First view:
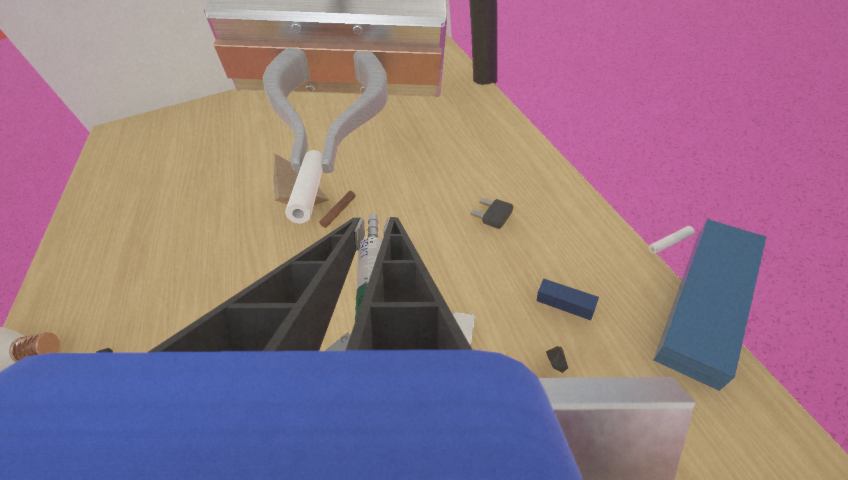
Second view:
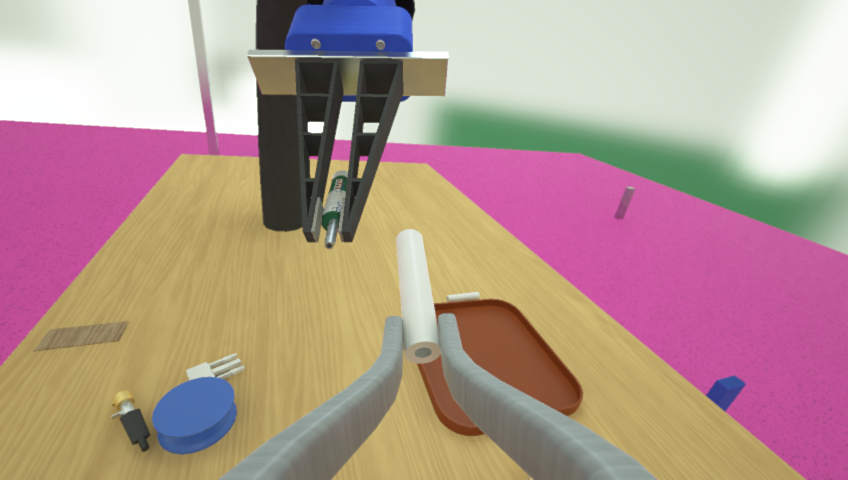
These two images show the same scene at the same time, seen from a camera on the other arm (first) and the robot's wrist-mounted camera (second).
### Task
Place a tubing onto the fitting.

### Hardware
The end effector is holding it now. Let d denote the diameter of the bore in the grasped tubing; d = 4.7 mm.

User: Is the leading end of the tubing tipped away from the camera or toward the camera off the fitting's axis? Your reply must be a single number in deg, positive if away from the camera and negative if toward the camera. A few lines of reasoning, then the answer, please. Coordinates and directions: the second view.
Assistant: Leading end at (409, 239)
30 mm back along its center line: (416, 298)
If it were straight, that would be at (416, 289)
The difference has a component of 8.8 px away from the camera
At about 2.5 px/mm, that's 8.8 / 2.5 = 3.5 mm
Its back end leans asin(3.5 / 30) = 7° that way, so its leading end points toward the camera
Answer: -7
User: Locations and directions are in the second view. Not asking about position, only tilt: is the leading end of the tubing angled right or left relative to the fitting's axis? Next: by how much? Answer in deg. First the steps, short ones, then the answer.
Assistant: Leading end at (409, 239)
30 mm back along its center line: (416, 298)
If it were straight, that would be at (416, 289)
The difference has a component of 1.2 px right
At about 3.18 px/mm, that's 1.2 / 3.18 = 0.4 mm
Its back end leans asin(0.4 / 30) = 1° that way, so its leading end points left
Answer: Left, 1°
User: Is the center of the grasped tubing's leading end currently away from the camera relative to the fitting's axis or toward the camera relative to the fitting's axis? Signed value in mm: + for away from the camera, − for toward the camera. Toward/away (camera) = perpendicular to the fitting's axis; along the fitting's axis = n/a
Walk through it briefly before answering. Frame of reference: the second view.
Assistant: The second view: leading end at (409, 239), fitting at (329, 245)
The first view: leading end at (298, 213), fitting at (373, 215)
Let g be the gap along the axis, d the offset away from the second view's camera, and s the offset to the right in the second view
s ≈ 29.9 mm
In the second view it looks -8.2 mm out along the axis: 0.55 g + 0.82 d - 0.16 s = -8.2
In the first view it looks 0.2 mm out along the axis: 0.65 g - 0.75 d - 0.15 s = 0.2
Solving: g = 1.4 mm, d = -5.1 mm
Answer: -5.1
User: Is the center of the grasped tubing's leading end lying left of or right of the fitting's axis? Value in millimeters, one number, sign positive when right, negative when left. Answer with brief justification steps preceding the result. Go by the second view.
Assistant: Leading end at (409, 239), fitting at (329, 245)
Gap along the axis ≈ 1.4 mm
Pushed straight on, it lands at (409, 237)
Its miss has a component of 79.5 px right
Scale that way ≈ 2.66 px/mm
Offset = 79.5 / 2.66 = 29.9 mm
Answer: 29.9
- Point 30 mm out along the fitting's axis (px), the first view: (373, 174)
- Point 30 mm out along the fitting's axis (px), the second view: (318, 298)
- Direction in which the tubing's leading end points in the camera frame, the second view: [-0.11, -0.63, 0.77]
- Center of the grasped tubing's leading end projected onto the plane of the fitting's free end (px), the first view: (297, 216)
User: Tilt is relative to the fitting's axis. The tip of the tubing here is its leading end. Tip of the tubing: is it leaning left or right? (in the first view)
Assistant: Left.
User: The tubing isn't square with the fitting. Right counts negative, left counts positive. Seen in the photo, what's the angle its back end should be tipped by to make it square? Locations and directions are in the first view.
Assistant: 2°
